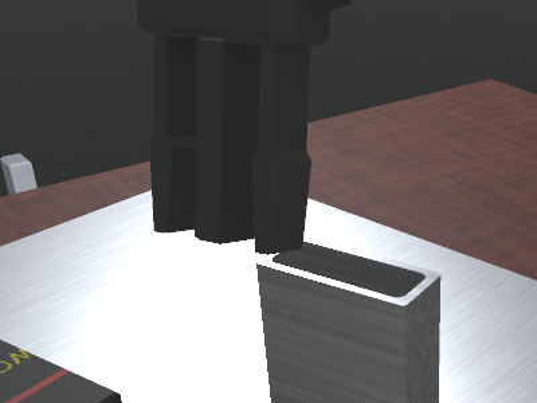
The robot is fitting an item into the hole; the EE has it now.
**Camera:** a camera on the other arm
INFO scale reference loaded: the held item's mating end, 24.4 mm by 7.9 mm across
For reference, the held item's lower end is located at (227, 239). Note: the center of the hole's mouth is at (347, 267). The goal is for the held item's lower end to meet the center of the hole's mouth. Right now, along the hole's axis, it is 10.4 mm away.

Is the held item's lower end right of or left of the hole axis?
Left
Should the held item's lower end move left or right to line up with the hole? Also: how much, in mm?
17.7 mm right
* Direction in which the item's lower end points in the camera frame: [-0.08, 0.96, 0.26]
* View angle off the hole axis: 61.9°
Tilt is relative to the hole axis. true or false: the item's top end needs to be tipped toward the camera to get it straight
true
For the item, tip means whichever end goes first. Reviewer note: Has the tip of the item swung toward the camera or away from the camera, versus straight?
The tip has swung 15.7° toward the camera.
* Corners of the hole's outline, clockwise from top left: (267, 260), (299, 239), (429, 275), (401, 299)
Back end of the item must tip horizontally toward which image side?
Left
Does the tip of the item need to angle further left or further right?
Further right
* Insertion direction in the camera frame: [-0.01, 0.85, 0.52]
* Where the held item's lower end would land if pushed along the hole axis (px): (234, 301)
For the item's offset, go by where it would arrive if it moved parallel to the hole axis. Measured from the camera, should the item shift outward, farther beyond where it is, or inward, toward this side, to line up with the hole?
Outward
